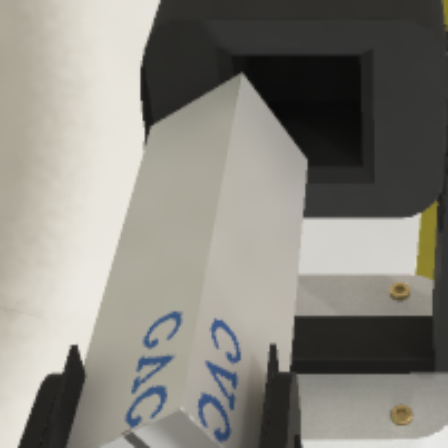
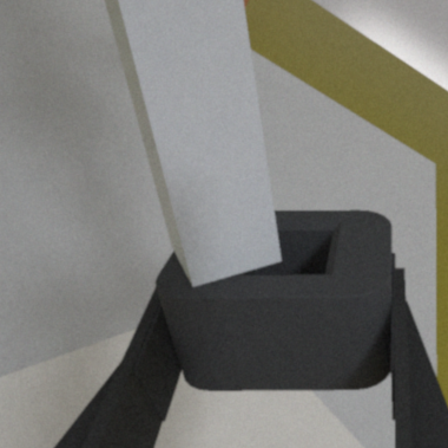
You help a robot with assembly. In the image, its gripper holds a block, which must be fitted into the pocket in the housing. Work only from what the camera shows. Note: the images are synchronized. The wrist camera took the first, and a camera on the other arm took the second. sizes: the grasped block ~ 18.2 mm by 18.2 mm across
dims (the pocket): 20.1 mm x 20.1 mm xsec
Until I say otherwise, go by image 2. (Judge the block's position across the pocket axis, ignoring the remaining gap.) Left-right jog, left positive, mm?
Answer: -12.2 mm
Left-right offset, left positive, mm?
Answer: 12.2 mm
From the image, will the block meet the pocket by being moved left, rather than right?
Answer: No
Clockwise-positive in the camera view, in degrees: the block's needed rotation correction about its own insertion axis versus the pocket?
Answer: 31°
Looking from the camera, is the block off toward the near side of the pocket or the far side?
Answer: Near side
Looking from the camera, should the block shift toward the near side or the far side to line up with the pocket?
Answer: Far side
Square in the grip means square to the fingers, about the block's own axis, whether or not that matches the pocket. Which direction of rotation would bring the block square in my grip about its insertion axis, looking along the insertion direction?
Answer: Clockwise
